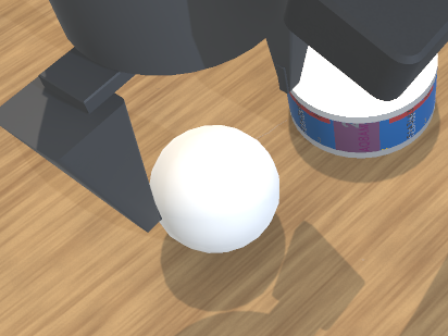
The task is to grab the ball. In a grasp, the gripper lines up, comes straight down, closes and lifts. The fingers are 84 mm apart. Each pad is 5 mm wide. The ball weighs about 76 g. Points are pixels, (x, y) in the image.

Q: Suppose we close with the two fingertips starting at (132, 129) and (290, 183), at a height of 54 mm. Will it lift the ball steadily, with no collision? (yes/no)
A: no
